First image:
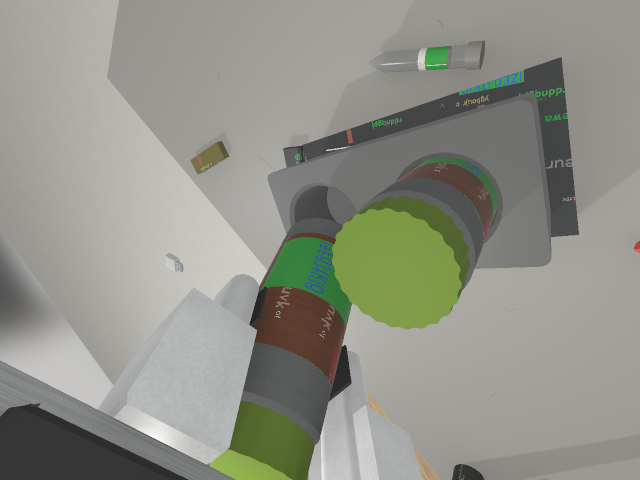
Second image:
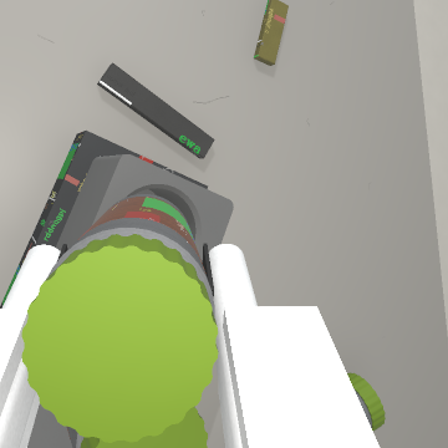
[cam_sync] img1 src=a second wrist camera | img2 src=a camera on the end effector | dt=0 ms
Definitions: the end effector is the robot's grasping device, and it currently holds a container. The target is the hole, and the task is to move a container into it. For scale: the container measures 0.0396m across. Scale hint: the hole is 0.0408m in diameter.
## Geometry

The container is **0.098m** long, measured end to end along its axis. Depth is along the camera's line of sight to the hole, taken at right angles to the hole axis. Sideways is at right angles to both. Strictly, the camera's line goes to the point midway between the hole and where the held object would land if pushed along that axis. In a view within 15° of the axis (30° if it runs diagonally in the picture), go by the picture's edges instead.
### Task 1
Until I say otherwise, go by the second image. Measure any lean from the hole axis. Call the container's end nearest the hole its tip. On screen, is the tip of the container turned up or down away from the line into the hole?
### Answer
up

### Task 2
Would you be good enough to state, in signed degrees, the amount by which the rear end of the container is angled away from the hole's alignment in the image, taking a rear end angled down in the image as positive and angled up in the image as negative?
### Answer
+10.6°

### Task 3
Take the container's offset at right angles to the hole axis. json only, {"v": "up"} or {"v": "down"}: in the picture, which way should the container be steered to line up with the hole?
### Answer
{"v": "up"}

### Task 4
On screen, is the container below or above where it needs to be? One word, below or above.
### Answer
below

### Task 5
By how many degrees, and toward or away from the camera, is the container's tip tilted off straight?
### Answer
19.0 degrees, away from the camera.

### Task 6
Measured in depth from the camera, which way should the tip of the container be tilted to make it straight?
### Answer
Toward the camera

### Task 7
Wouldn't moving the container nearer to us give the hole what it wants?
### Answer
No

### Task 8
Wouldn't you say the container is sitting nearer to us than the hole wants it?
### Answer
Yes

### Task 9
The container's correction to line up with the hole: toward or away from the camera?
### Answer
Away
